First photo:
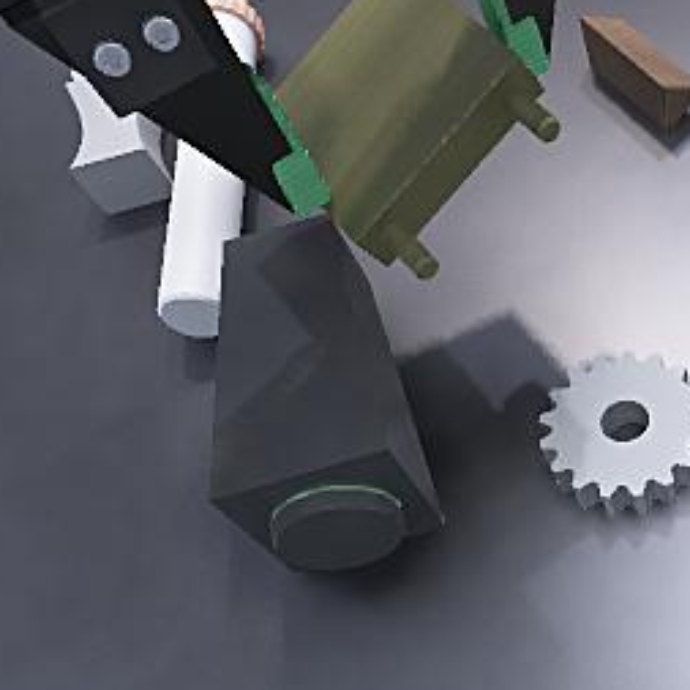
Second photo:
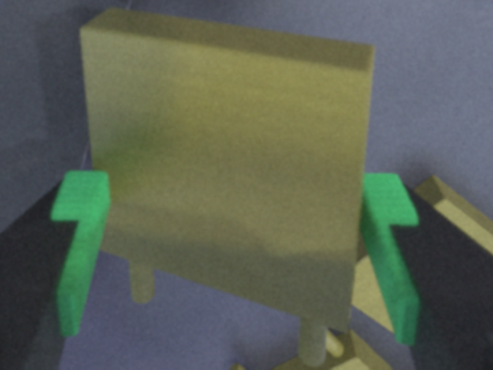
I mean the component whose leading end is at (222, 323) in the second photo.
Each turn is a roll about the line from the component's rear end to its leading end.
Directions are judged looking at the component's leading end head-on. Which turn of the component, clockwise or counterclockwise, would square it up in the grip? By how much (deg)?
Clockwise, 20 degrees

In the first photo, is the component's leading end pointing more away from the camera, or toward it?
Toward
